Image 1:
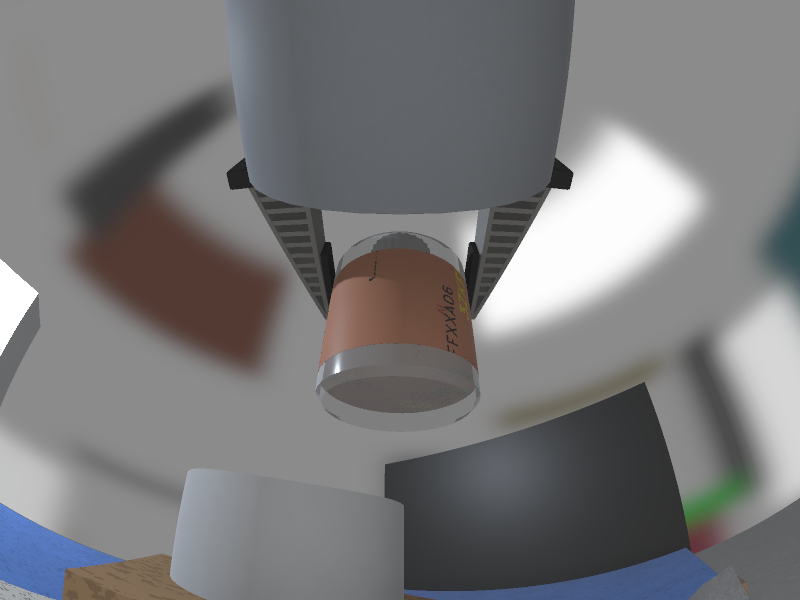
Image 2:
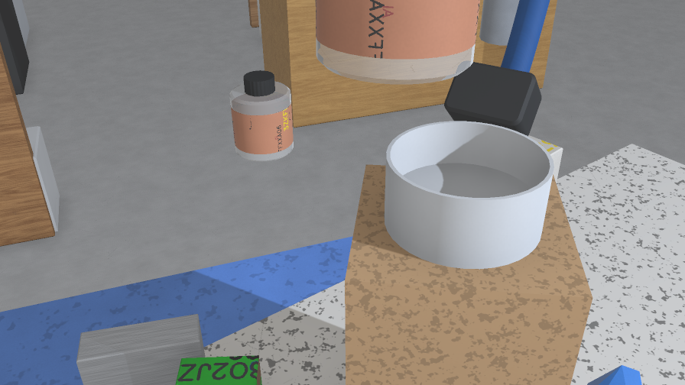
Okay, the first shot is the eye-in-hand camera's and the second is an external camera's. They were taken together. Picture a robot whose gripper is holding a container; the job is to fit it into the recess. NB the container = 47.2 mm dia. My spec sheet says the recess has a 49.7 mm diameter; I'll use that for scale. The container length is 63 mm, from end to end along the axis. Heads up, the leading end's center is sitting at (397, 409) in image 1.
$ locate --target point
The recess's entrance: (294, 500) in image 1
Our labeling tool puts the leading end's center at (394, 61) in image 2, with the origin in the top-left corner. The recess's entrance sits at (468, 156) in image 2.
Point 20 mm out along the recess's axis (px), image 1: (303, 426)
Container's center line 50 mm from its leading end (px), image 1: (400, 279)
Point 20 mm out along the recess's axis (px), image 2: (474, 97)
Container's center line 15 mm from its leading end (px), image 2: (396, 11)
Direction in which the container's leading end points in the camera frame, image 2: [-0.01, 0.88, 0.47]
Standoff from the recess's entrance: 28.7 mm
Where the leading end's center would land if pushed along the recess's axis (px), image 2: (391, 145)
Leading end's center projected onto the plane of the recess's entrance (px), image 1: (397, 509)
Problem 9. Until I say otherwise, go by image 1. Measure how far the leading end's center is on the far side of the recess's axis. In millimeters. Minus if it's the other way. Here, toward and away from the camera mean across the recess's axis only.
2.6
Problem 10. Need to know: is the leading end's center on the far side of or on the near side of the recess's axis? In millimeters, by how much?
Far side, 2.6 mm
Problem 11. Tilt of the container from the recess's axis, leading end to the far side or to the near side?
Far side
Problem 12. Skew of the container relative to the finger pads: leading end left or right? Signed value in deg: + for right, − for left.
-1
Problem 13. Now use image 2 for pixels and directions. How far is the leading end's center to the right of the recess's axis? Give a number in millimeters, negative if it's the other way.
-24.9
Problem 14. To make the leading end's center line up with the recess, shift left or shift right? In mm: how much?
Right, 24.9 mm
